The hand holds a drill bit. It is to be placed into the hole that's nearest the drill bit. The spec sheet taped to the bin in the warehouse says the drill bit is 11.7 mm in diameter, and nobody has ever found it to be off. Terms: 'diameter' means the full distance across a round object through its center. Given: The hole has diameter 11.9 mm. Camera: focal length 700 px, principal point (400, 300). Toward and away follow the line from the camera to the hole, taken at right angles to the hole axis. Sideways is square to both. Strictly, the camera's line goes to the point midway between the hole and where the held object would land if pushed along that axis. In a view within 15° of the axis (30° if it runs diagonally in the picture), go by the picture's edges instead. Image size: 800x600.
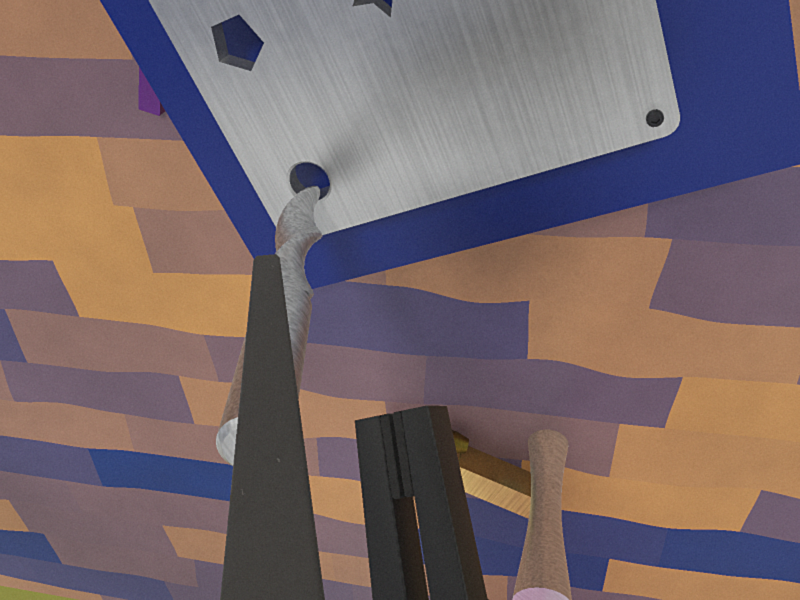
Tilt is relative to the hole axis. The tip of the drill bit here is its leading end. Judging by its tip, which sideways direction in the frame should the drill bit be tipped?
Right
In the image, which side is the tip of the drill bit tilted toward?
Left
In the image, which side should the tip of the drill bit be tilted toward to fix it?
Right
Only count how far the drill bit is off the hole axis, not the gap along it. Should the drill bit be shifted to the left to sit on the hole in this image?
Yes
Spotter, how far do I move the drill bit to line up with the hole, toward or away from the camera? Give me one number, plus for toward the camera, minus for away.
+0.9 mm
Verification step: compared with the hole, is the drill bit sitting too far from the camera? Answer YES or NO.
YES
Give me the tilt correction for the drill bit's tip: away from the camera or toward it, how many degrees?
Toward the camera, 12°
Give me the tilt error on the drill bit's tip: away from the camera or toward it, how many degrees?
Away from the camera, 12°
